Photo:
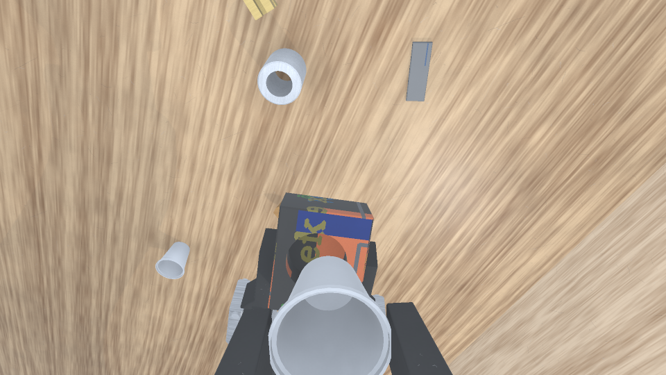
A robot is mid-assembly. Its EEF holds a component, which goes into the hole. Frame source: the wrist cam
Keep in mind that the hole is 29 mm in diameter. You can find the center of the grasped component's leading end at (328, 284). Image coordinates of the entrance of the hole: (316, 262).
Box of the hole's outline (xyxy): [285, 233, 347, 291]
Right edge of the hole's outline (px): (347, 262)
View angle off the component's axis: 26°
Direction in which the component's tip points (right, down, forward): [-0.03, -0.20, 0.98]
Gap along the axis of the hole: 26.1 mm
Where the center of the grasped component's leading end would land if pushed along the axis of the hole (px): (327, 258)
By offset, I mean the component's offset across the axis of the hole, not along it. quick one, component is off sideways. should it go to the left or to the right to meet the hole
to the left
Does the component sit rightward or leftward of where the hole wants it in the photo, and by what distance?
Rightward, 5.0 mm
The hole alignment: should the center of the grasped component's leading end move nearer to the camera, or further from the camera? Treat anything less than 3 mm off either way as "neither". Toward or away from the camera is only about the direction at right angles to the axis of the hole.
neither
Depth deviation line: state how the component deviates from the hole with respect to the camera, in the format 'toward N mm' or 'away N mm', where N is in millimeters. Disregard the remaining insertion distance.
toward 2.0 mm
